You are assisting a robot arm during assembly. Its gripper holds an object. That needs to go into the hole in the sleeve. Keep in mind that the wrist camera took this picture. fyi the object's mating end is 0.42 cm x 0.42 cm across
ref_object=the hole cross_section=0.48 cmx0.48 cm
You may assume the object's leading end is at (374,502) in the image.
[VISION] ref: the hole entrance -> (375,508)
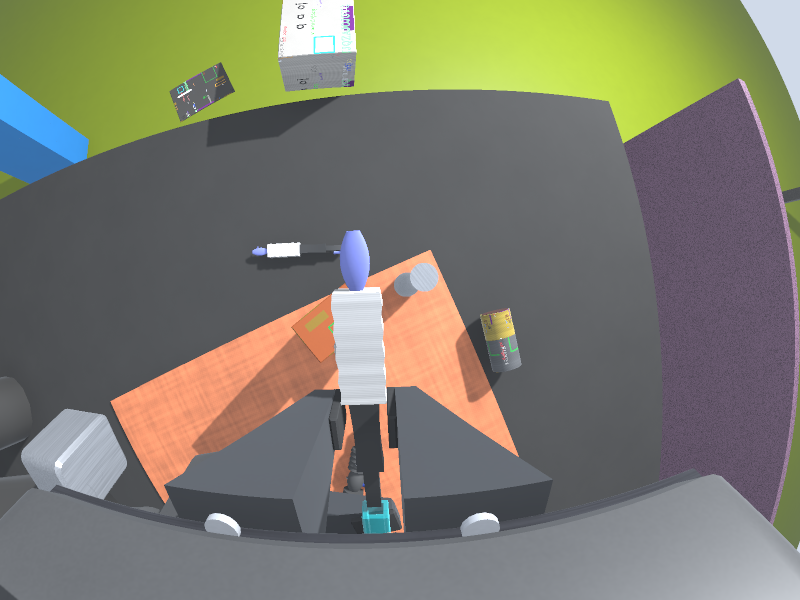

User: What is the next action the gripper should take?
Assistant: It's lined up and straight, so push it straight in.
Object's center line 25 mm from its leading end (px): (367,436)
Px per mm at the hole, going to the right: 3.3
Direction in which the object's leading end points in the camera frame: [0.03, 0.97, 0.24]
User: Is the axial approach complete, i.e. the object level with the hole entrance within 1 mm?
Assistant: No
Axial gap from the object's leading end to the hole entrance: 2.6 mm
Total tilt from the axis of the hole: 0 deg
